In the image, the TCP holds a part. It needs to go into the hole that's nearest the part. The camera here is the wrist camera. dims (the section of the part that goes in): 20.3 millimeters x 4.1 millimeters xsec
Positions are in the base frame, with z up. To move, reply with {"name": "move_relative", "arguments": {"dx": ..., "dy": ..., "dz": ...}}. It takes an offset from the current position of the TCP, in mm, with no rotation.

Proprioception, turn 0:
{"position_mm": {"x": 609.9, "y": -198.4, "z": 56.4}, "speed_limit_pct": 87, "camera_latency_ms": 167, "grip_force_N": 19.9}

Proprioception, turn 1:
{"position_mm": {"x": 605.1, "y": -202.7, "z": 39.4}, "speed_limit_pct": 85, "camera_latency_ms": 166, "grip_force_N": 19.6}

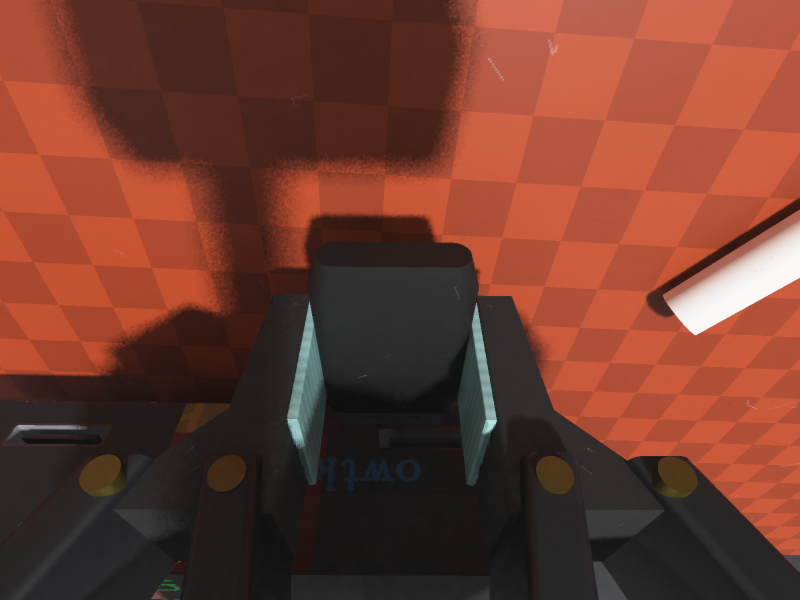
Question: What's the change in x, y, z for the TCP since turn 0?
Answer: {"x": -4.8, "y": -4.3, "z": -17.0}
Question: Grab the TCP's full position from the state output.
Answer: {"x": 605.1, "y": -202.7, "z": 39.4}
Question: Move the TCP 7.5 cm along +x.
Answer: {"name": "move_relative", "arguments": {"dx": 75.0, "dy": 0.0, "dz": 0.0}}
